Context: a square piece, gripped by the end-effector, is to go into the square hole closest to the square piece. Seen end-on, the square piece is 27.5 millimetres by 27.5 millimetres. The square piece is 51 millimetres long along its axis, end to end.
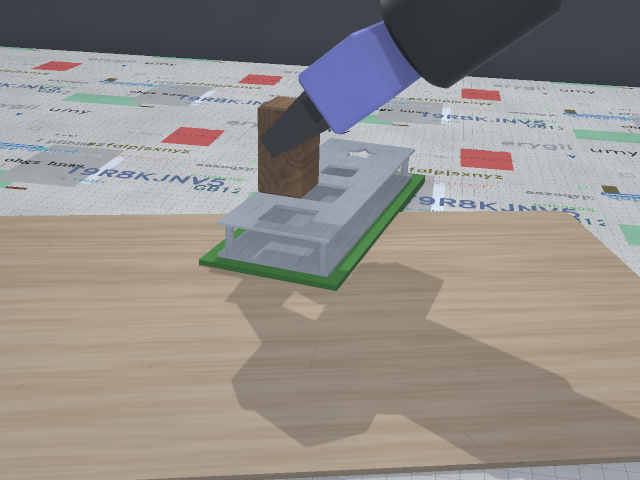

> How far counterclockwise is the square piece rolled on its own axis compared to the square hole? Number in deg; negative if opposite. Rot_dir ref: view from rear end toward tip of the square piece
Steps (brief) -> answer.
Across its tip, its midline runs from (269, 186) to (308, 192)
Matched to the square hole, that would run from (269, 186) to (308, 192)
So it's rolled about 0°
=> 0
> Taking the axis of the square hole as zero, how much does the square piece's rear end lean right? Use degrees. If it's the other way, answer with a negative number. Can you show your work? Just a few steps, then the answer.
Tip at (288, 189)
50 mm back along its center line: (289, 105)
If it were straight, that would be at (290, 105)
The difference has a component of 0.2 px left
At about 1.77 px/mm, that's 0.2 / 1.77 = 0.1 mm
Its rear end leans asin(0.1 / 50) = 0° that way
=> 0
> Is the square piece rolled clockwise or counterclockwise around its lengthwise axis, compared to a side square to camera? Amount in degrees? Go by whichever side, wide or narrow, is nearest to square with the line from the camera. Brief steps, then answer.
Across its tip, its midline runs from (269, 186) to (308, 192)
Square to the camera, that would run from (267, 188) to (309, 189)
So it's rolled about 22° clockwise
=> Clockwise, 22°
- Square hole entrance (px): (288, 215)
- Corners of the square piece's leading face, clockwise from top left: (260, 192), (277, 179), (315, 185), (300, 198)
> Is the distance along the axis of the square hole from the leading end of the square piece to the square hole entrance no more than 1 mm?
No
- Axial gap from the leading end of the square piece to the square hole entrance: 17.0 mm
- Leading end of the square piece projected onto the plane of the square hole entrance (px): (288, 215)
